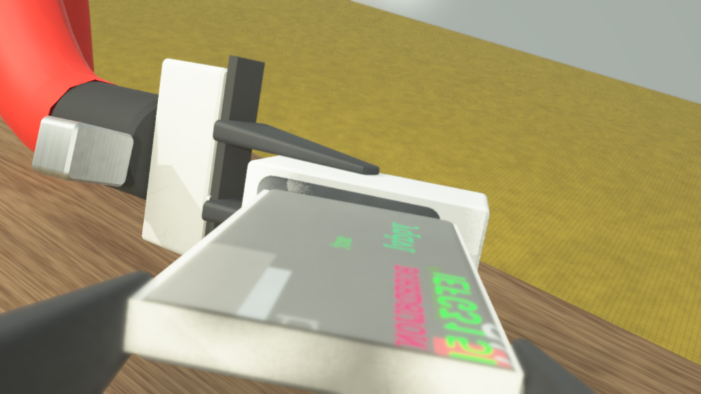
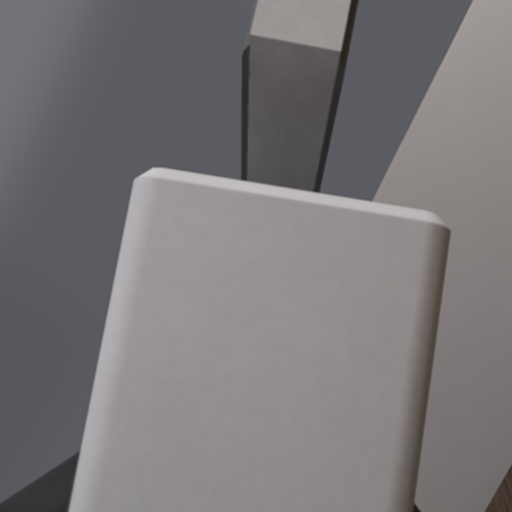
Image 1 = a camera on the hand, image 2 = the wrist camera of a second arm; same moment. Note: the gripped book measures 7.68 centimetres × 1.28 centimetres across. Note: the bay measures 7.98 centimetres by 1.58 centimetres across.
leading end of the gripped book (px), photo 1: [358, 220]
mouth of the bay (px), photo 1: [345, 209]
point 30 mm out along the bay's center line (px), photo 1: [329, 221]
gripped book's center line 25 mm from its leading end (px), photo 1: [354, 236]
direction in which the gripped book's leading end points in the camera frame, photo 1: [0.07, -0.18, 0.98]
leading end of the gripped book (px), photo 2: [280, 180]
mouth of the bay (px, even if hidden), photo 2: [261, 271]
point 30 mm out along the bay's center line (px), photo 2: [294, 78]
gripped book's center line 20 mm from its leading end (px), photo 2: [303, 71]
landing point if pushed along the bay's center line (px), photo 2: [263, 282]
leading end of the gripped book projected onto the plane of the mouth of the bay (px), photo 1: [365, 214]
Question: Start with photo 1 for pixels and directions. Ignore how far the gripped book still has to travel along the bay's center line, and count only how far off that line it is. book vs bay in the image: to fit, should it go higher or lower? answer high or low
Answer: high
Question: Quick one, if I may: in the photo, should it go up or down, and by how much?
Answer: Up, 2 mm
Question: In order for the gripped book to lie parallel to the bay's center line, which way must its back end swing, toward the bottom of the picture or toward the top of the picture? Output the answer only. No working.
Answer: up
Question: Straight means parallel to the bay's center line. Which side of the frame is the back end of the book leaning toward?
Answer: Right
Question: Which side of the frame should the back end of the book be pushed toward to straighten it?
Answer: Left
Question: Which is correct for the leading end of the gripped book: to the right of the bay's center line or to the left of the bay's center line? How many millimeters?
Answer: 9 mm right
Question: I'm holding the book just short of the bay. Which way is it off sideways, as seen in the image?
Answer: Right.
